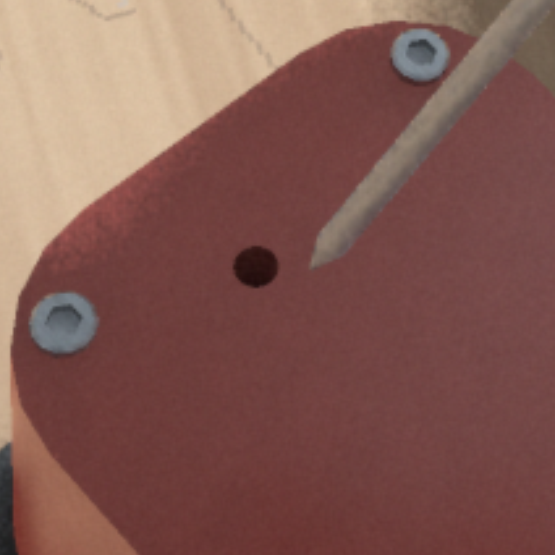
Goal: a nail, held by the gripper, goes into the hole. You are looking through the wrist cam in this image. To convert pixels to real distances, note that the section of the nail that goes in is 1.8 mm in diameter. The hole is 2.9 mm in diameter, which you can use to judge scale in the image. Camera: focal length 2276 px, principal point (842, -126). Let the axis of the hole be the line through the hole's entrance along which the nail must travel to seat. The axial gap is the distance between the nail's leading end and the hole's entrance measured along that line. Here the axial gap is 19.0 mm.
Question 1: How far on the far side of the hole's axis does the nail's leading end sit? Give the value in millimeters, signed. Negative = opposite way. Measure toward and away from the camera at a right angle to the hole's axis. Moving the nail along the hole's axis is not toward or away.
-7.0
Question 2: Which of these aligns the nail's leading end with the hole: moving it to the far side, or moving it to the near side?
far side
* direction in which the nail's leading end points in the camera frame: [-0.55, 0.60, 0.58]
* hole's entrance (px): (256, 266)
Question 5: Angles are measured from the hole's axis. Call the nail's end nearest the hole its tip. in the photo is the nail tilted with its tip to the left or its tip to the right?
left
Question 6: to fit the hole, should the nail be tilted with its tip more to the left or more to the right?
right
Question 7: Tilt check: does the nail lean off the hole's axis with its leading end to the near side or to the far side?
near side
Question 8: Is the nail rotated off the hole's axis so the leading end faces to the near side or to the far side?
near side
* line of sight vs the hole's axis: 22°
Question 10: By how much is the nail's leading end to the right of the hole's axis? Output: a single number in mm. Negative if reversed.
+3.2
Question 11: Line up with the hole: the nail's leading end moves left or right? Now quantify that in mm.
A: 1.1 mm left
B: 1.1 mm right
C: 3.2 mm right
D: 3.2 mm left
D
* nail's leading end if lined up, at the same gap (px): (282, 145)
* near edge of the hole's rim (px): (251, 287)
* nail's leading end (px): (311, 268)
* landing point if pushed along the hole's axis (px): (281, 379)
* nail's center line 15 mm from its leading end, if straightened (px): (340, 160)
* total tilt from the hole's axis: 21°
